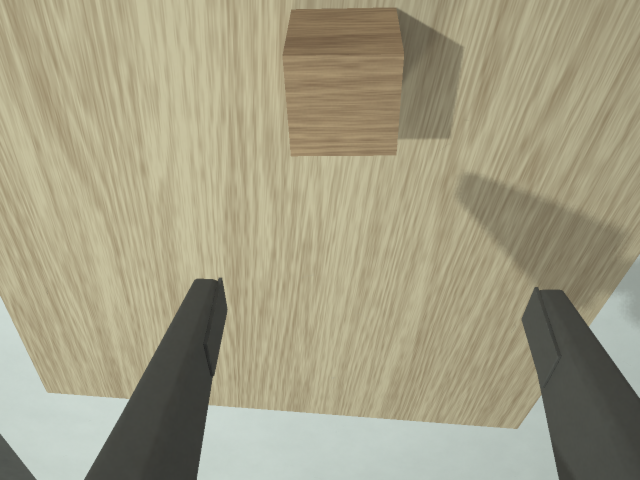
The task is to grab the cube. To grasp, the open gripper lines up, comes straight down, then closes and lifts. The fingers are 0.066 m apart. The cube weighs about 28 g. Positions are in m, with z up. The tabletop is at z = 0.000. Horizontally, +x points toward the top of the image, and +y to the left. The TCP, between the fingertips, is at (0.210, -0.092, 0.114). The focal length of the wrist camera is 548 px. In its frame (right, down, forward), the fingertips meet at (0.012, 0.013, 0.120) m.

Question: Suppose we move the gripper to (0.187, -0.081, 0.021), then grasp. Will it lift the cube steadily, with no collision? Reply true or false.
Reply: false

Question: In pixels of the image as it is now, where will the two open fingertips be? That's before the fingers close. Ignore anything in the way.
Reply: (243, 146) and (421, 150)

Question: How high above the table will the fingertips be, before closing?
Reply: 0.021 m
